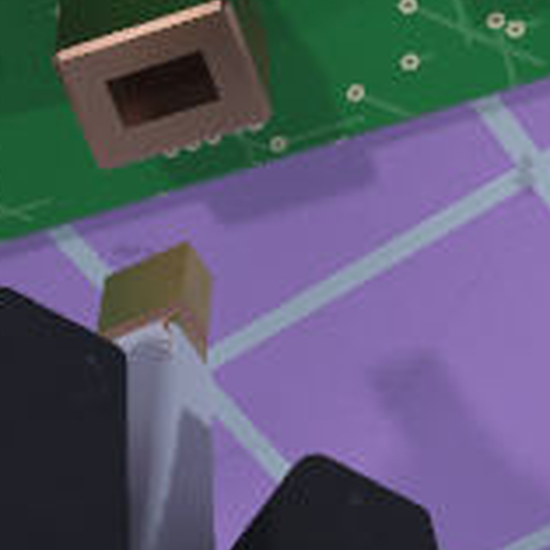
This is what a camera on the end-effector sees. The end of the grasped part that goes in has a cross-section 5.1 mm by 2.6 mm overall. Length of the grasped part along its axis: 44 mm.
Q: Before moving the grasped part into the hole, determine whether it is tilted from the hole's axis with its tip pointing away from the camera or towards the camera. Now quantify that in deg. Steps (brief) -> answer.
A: If it were straight, the grasped part would be seen about 34° from end-on
It's seen about 35° from end-on
Its tail end leans 35 - 34 = 1° away from the camera, so its tip points towards the camera
Final answer: Towards, 1 deg
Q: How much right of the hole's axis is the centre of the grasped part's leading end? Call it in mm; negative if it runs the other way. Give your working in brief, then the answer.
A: Tip at (159, 275), hole at (162, 90)
Gap along the axis ≈ 13.3 mm
Pushed straight in, it lands at (163, 144)
Its miss has a component of 2.6 px right
Scale that way ≈ 17.55 px/mm
Offset = 2.6 / 17.55 = 0.1 mm
Final answer: 0.1
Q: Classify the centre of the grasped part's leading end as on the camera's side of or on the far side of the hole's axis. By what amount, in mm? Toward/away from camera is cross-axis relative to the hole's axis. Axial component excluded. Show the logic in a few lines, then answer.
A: Tip at (159, 275), hole at (162, 90)
Gap along the axis ≈ 13.3 mm
Pushed straight in, it lands at (163, 144)
Its miss has a component of 54.3 px away from the camera
Scale that way ≈ 15.33 px/mm
Offset = 54.3 / 15.33 = 3.5 mm
Final answer: Far side, 3.5 mm
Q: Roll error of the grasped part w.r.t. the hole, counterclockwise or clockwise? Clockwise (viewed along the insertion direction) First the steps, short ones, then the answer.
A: Across its tip, its midline runs from (117, 293) to (201, 256)
Matched to the hole, that would run from (113, 287) to (204, 263)
So it's rolled about 10° counterclockwise
Final answer: Counterclockwise
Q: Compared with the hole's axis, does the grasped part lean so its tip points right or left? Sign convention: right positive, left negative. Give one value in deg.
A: 3
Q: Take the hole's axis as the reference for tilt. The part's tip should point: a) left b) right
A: a
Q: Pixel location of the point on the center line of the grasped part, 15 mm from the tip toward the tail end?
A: (137, 459)
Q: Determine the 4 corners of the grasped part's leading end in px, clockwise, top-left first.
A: (104, 275), (188, 238), (213, 274), (130, 311)
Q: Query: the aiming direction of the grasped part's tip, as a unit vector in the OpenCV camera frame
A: [0.09, -0.62, 0.78]
